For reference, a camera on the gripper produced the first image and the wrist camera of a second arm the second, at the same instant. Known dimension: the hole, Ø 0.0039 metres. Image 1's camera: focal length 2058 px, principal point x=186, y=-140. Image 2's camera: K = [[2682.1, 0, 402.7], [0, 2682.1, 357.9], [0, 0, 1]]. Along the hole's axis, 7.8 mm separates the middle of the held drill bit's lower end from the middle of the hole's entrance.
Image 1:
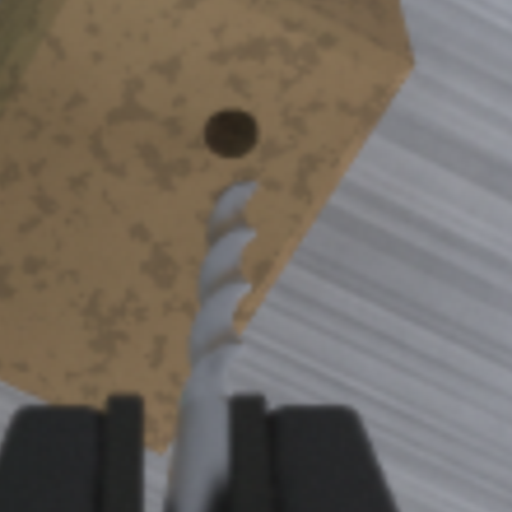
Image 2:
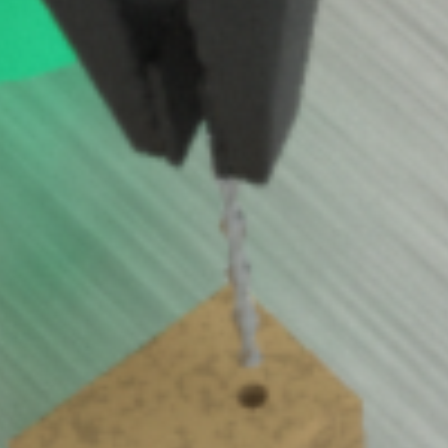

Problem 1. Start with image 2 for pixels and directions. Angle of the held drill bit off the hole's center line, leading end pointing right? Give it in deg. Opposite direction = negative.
0

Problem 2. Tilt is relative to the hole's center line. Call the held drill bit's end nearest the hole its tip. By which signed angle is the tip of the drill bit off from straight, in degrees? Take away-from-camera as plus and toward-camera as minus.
-8°
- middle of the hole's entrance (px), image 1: x=231, y=133
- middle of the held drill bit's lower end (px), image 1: x=236, y=192
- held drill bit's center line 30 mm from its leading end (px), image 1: x=208, y=413
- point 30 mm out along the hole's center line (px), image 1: x=242, y=388
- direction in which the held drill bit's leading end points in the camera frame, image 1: [0.07, -0.21, 0.97]
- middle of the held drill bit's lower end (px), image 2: x=249, y=362
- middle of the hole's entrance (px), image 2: x=252, y=395
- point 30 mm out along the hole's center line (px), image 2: x=235, y=252
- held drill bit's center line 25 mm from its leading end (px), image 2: x=231, y=215
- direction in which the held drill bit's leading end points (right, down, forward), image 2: [0.04, 0.67, 0.74]
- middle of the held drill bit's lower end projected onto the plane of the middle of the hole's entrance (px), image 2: x=253, y=397
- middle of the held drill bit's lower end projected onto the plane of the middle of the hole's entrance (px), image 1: x=233, y=136
